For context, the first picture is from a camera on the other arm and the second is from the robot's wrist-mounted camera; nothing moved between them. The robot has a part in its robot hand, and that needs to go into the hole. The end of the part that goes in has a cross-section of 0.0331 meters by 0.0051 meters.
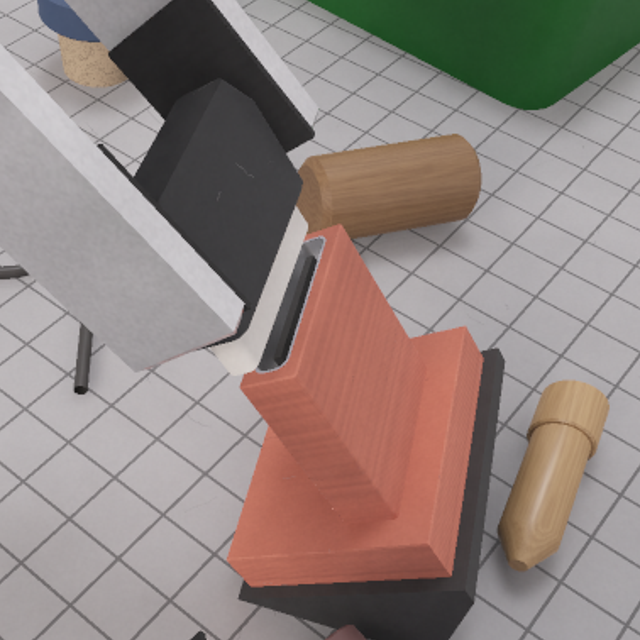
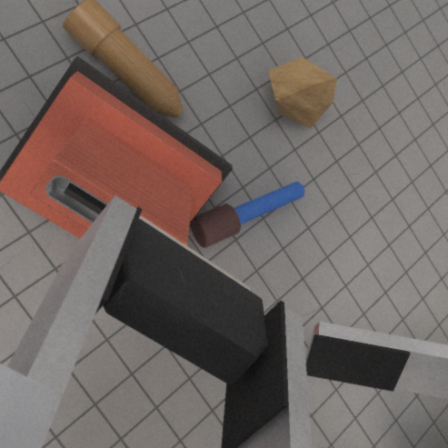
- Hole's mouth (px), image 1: (292, 301)
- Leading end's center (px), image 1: (271, 296)
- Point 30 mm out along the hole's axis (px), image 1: (203, 170)
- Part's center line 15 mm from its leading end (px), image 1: (219, 221)
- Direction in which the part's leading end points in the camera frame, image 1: [0.57, 0.63, 0.53]
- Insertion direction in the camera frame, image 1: [0.56, 0.63, 0.54]
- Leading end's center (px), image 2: (190, 259)
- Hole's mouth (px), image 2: (111, 220)
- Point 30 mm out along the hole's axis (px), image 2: (86, 283)
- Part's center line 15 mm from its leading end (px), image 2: (186, 295)
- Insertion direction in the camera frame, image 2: [-0.09, -0.38, 0.92]
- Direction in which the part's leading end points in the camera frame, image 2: [-0.07, -0.38, 0.92]
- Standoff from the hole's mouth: 15.4 mm
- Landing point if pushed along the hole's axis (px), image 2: (192, 230)
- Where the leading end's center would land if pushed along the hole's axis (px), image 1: (318, 364)
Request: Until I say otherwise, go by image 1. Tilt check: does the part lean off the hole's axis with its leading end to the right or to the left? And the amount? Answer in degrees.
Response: 0 degrees
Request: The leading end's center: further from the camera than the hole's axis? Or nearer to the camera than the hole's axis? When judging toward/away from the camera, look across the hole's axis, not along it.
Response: Nearer
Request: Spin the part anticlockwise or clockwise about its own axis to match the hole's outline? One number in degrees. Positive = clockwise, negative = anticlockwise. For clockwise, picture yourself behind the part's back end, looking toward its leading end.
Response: -1
